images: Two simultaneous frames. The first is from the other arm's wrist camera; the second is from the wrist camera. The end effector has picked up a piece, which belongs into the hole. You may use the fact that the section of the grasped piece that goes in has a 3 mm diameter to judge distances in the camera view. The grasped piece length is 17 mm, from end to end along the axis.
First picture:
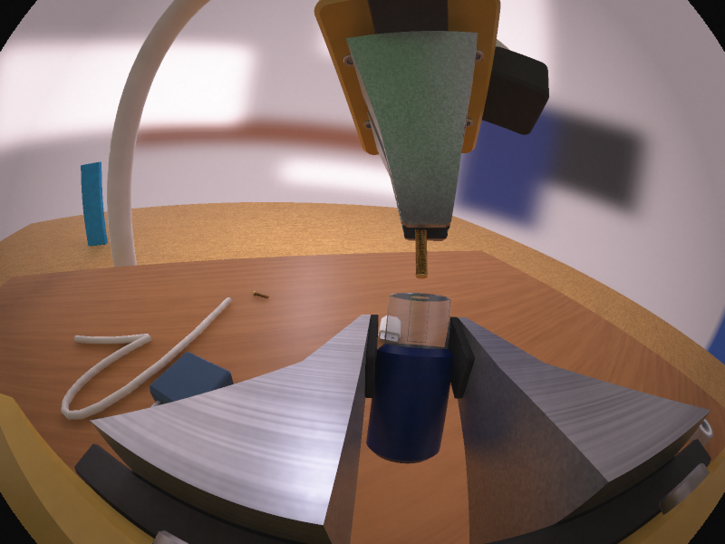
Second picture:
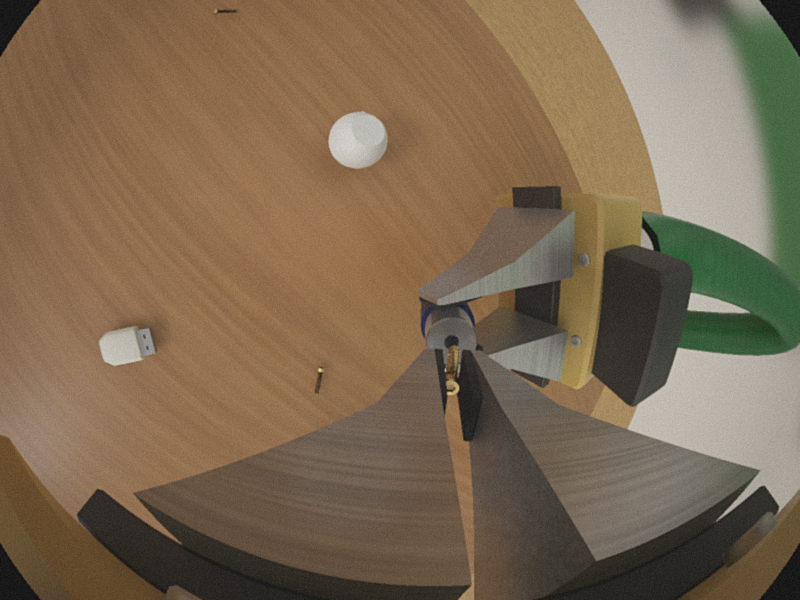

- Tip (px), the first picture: (421, 276)
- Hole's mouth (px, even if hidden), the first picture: (420, 297)
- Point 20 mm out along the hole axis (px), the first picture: (424, 220)
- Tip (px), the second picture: (454, 350)
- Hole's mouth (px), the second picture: (451, 342)
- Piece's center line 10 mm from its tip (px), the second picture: (452, 370)
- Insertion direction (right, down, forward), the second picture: [0.07, -0.29, 0.96]
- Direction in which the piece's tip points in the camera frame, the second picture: [0.22, -0.34, 0.92]
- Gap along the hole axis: 5 mm
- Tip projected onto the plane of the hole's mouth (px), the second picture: (452, 342)
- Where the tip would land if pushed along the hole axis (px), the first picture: (420, 297)
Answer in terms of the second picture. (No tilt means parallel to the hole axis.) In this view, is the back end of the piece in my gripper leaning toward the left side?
Yes
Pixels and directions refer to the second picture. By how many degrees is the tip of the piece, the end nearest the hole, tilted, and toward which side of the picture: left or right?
9° to the right
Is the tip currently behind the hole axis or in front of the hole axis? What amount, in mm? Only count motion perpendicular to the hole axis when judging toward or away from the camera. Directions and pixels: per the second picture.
0 mm
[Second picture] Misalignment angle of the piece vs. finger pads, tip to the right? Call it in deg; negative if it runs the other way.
8
